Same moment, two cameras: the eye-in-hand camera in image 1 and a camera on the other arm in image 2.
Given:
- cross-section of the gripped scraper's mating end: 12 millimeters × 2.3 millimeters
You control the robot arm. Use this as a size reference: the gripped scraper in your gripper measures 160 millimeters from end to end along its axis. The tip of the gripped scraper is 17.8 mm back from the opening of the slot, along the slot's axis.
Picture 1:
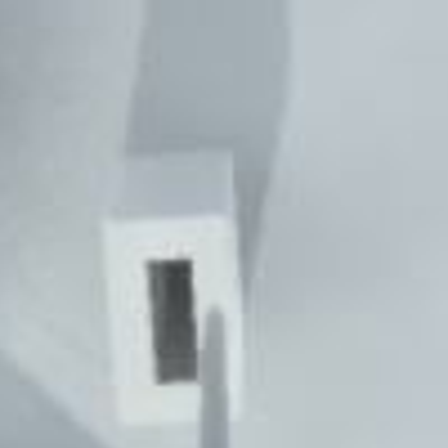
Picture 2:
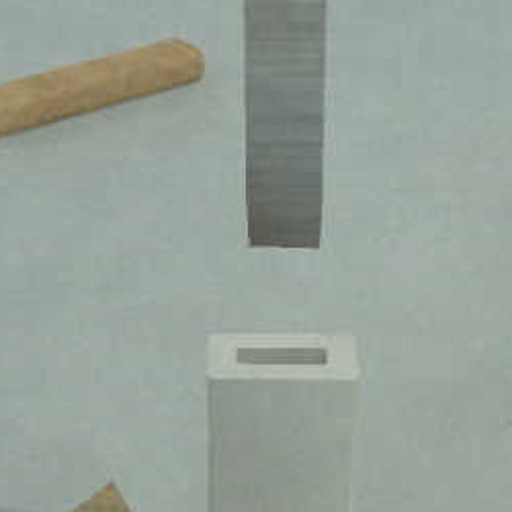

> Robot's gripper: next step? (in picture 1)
Turn the gripped scraper 6° counterclockwise, as seen from its tail end. Move the gripped scraper 4.8 mm left. Then slide it straight in.
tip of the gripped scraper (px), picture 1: [212, 358]
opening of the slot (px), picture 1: [173, 321]
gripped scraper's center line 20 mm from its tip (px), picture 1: [212, 404]
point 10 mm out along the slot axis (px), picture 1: [171, 342]
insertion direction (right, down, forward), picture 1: [0.01, -0.31, 0.95]
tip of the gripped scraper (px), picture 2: [284, 245]
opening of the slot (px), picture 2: [281, 356]
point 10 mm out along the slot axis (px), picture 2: [283, 302]
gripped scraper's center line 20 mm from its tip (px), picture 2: [284, 128]
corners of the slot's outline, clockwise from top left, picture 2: [236, 347], [326, 348], [328, 364], [236, 363]
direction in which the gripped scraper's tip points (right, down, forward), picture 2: [0.04, 0.87, 0.50]
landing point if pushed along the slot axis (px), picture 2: [282, 341]
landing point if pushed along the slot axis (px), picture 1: [214, 320]
